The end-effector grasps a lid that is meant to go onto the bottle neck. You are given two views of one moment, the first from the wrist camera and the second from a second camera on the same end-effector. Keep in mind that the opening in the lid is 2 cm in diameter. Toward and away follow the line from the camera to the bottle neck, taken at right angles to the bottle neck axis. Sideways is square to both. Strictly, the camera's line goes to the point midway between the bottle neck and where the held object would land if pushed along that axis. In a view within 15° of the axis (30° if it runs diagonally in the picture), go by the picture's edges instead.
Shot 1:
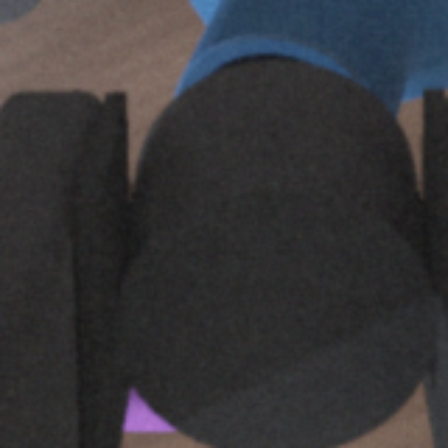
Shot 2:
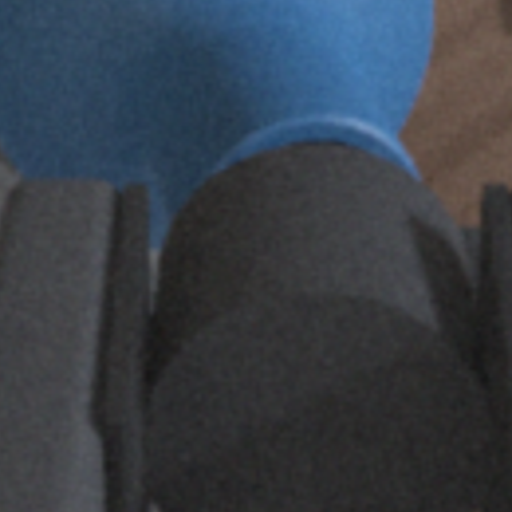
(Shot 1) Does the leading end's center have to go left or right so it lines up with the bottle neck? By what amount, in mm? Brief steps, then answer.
Leading end at (275, 182), bottle neck at (278, 131)
Gap along the axis ≈ 6.6 mm
Pushed straight on, it lands at (293, 134)
Its miss has a component of 15.4 px right
Scale that way ≈ 11.86 px/mm
Offset = 15.4 / 11.86 = 1.3 mm
Answer: 1.3 mm left

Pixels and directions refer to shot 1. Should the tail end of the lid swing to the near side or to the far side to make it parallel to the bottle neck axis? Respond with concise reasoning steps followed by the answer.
Leading end at (275, 182)
10 mm back along its center line: (276, 258)
If it were straight, that would be at (246, 264)
The difference has a component of 13.3 px to the near side
At about 10.42 px/mm, that's 13.3 / 10.42 = 1.3 mm
Its tail end leans asin(1.3 / 10) = 7° that way, so its leading end points to the far side
Answer: Far side

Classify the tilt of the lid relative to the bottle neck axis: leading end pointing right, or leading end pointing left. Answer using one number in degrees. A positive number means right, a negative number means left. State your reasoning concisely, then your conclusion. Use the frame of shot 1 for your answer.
Leading end at (275, 182)
10 mm back along its center line: (276, 258)
If it were straight, that would be at (246, 264)
The difference has a component of 26.5 px right
At about 13.48 px/mm, that's 26.5 / 13.48 = 2.0 mm
Its tail end leans asin(2.0 / 10) = 12° that way, so its leading end points left
Answer: -12
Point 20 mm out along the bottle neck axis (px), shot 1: (217, 291)
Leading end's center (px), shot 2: (312, 282)
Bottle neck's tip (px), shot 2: (308, 235)
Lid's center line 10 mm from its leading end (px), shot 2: (315, 370)
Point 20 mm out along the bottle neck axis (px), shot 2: (381, 387)
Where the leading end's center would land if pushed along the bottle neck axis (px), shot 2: (291, 236)
